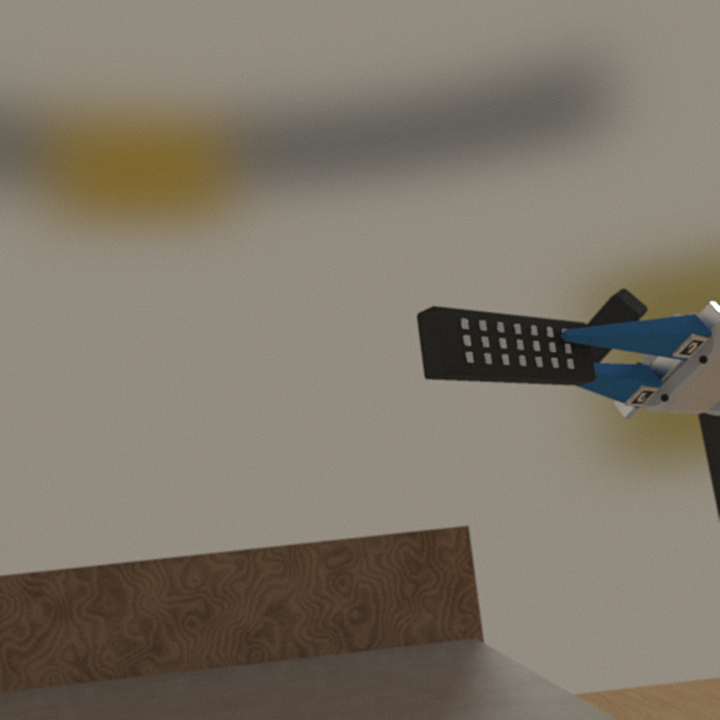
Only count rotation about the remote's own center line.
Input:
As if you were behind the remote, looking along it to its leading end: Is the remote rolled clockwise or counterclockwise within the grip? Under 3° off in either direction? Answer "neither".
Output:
Counterclockwise
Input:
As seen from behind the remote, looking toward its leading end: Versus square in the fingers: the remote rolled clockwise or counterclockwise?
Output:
Counterclockwise
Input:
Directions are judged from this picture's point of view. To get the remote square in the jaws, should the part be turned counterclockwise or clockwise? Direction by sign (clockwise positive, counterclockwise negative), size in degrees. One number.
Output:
-30
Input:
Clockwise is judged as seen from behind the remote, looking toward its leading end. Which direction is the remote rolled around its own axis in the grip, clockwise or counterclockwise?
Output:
Counterclockwise
